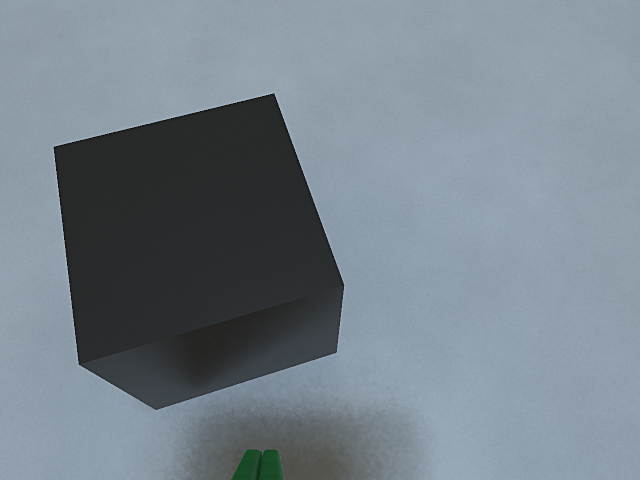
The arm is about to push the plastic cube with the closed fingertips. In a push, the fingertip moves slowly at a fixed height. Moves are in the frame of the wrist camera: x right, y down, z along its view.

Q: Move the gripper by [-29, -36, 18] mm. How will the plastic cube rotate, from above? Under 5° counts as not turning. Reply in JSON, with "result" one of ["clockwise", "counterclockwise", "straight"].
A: {"result": "clockwise"}

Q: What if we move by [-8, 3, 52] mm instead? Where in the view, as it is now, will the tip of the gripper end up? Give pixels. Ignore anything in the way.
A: [253, 399]

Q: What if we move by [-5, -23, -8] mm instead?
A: [229, 352]

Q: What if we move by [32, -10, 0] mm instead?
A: [445, 411]

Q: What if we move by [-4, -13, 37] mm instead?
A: [264, 352]
